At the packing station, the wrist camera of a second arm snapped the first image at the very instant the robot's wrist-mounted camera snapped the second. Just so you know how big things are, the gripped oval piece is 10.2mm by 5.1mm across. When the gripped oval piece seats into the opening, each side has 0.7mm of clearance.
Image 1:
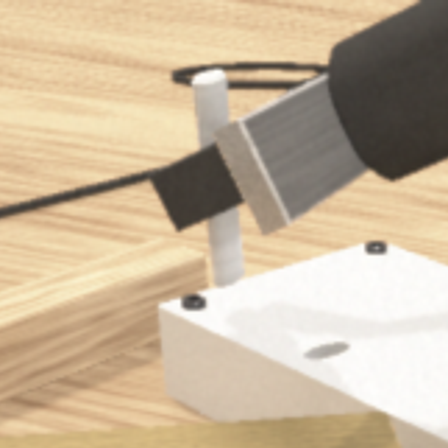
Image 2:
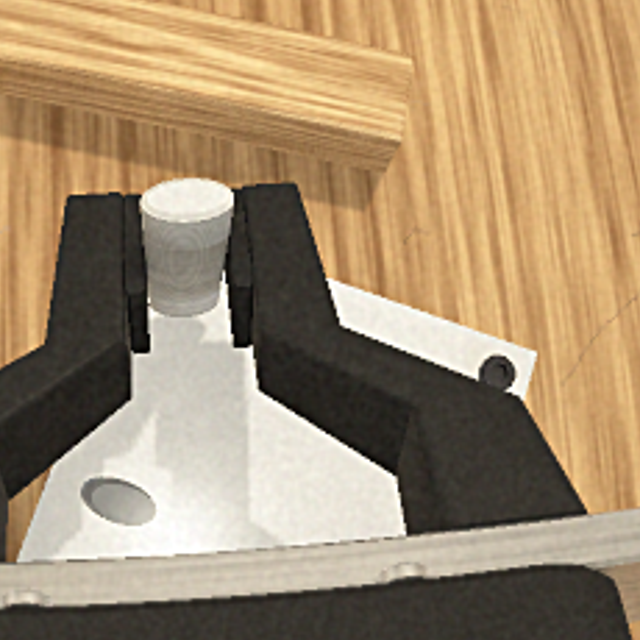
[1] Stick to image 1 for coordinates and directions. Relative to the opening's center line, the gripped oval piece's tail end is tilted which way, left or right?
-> left
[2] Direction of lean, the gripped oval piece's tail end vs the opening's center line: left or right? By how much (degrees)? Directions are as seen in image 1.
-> left, 2 degrees
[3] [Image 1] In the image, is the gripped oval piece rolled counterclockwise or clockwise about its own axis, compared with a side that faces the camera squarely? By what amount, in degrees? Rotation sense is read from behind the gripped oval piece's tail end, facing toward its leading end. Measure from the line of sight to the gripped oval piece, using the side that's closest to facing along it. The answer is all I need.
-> clockwise, 30 degrees
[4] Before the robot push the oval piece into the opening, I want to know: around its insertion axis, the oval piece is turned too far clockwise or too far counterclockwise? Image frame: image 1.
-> Too far counterclockwise
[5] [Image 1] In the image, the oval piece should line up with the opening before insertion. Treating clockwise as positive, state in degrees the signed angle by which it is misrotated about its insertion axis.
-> -24°
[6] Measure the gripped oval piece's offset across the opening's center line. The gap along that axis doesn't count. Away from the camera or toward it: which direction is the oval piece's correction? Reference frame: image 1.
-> Toward the camera.
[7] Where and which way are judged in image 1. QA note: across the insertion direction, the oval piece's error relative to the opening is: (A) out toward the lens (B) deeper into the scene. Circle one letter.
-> B
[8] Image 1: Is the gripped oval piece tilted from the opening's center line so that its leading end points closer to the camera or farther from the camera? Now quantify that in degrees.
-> closer, 2 degrees
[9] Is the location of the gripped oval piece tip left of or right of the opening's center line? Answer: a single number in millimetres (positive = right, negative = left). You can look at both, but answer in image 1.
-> -19.6
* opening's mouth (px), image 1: (327, 350)
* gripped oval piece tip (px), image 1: (229, 281)
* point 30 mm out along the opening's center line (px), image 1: (323, 203)
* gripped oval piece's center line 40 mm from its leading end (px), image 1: (209, 84)
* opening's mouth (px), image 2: (118, 501)
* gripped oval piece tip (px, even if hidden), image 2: (183, 301)
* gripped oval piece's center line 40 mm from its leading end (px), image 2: (187, 203)
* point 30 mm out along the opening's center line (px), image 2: (104, 491)
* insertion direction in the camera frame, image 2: [-0.02, 0.27, 0.96]
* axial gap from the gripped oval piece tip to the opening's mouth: 6.2 mm
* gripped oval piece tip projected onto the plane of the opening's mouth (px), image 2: (183, 310)
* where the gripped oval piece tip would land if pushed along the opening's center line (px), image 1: (231, 309)
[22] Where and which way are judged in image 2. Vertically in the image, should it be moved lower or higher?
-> Lower
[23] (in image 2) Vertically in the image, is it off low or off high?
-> High
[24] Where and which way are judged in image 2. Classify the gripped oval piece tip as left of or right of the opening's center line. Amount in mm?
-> right, 9.4 mm
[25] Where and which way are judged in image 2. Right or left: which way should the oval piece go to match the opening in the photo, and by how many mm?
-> Left, 9.4 mm
